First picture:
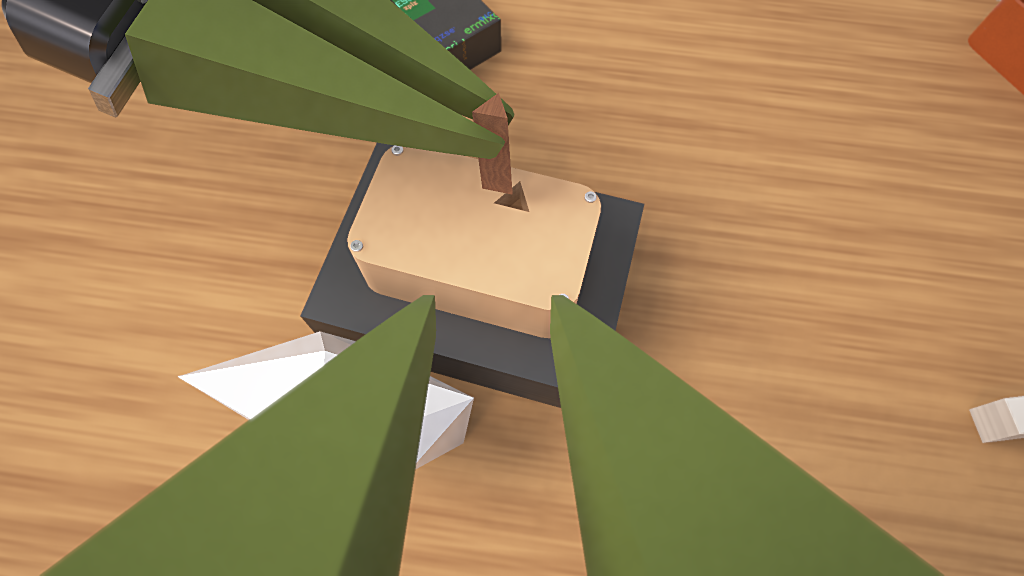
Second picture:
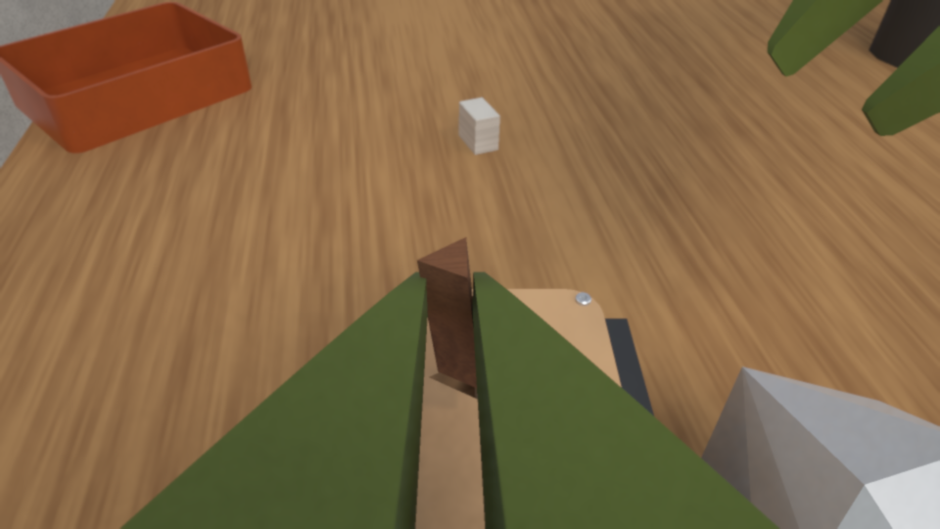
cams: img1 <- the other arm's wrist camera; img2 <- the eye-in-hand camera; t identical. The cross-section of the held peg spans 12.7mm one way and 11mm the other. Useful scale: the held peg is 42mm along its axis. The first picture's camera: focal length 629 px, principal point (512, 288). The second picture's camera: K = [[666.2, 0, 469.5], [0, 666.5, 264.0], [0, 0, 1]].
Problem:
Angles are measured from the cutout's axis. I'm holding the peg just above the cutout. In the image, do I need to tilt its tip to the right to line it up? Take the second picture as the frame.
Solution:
No
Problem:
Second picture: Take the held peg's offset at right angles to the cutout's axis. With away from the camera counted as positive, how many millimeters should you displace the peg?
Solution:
6 mm
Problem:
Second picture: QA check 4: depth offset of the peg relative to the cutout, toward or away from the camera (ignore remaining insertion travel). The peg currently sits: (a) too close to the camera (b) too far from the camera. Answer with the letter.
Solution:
a
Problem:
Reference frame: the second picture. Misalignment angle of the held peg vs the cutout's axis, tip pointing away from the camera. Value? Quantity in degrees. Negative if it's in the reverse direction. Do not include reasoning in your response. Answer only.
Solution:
+5
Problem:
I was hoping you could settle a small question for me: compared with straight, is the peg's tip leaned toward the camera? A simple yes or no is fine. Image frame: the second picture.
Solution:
No
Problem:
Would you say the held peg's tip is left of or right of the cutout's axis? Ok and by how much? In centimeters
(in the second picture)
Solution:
right, 0.1 cm
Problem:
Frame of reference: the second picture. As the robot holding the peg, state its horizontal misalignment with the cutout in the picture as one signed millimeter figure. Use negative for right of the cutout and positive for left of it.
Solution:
-1 mm
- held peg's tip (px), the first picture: (499, 184)
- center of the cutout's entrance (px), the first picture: (514, 198)
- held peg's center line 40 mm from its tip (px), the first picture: (493, 111)
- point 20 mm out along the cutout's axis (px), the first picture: (514, 171)
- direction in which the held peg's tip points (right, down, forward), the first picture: [0.04, 0.49, 0.87]
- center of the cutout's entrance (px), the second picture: (460, 377)
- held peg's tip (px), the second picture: (465, 370)
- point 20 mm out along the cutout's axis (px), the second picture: (461, 327)
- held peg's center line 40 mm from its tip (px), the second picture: (450, 263)
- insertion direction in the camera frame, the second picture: [-0.02, 0.75, 0.66]
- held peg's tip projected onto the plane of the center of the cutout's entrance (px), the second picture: (464, 393)
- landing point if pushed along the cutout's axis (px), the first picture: (500, 197)
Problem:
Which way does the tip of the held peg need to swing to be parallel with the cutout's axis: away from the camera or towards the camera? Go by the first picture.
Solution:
away
